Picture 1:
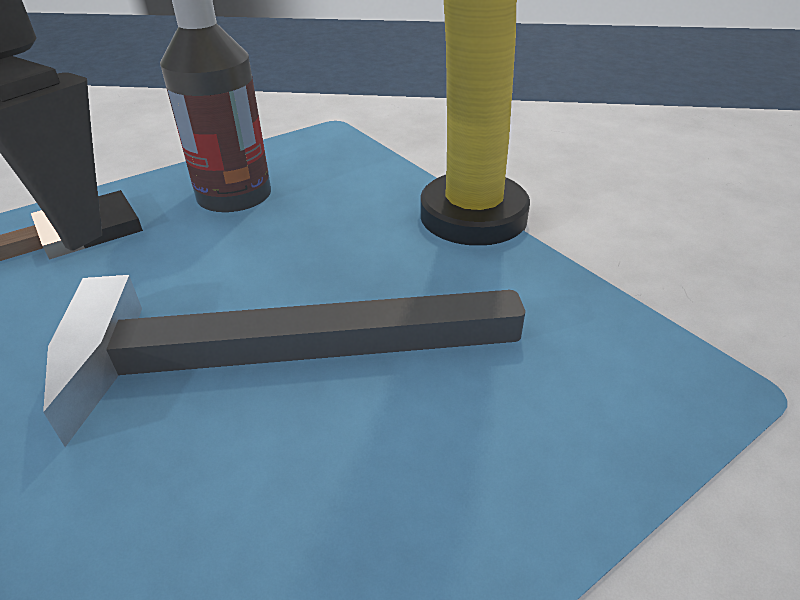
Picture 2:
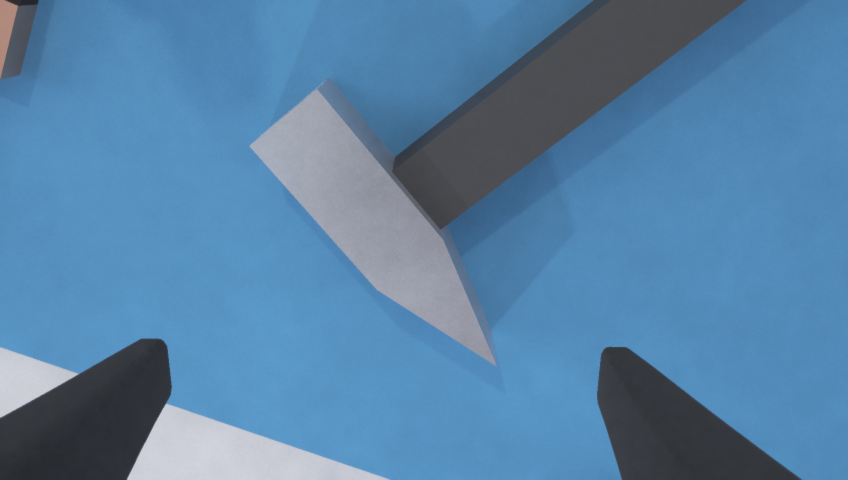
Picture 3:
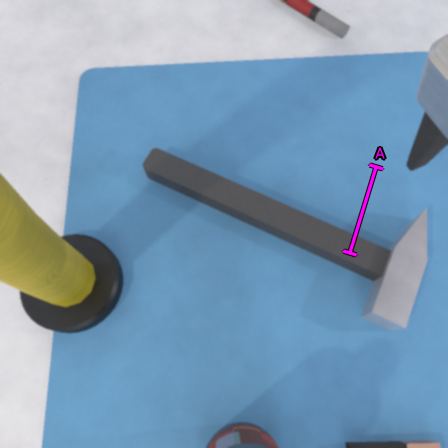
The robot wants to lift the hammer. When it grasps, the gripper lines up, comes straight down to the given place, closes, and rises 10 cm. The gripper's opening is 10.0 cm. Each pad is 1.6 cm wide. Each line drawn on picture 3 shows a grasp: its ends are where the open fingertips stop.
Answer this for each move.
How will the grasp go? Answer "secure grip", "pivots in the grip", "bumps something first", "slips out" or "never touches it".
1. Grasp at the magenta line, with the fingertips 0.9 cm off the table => bumps something first
